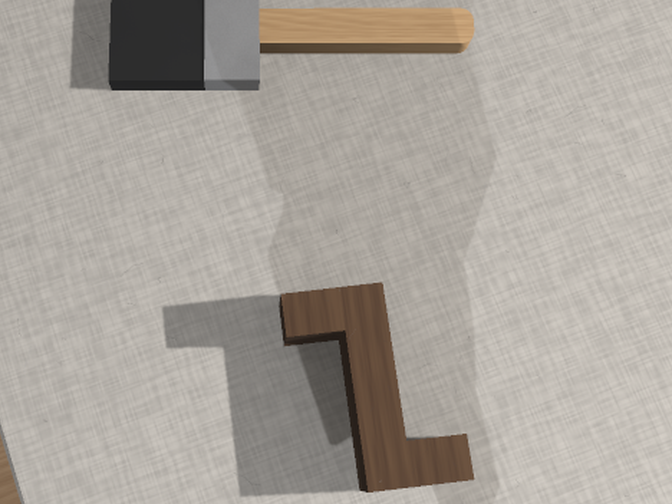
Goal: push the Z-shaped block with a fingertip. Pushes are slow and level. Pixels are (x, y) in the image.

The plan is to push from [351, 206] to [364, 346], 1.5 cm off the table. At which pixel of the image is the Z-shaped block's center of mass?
[370, 387]

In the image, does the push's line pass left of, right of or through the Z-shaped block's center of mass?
Through it

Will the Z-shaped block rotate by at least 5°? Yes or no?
No
